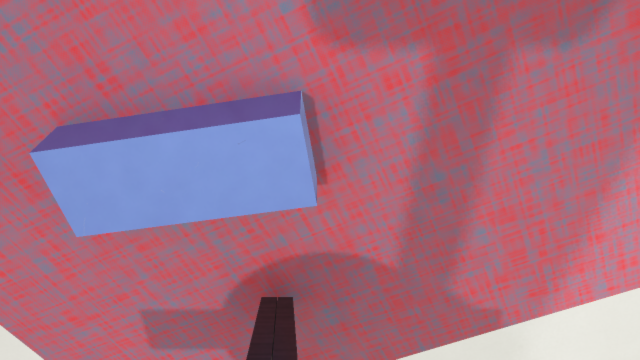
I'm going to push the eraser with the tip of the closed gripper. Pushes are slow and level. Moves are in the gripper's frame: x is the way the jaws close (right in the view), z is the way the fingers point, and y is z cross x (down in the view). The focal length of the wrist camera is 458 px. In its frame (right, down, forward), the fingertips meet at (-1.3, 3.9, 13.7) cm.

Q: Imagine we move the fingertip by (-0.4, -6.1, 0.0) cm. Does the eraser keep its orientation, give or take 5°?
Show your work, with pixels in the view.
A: The push goes from (277, 308) to (251, 123).
In the view, it goes mostly up.
The center of mass is at (185, 165).
The push's line passes right of the center of mass.
Pushing up, right of the center of mass, turns it counterclockwise.
Answer: No
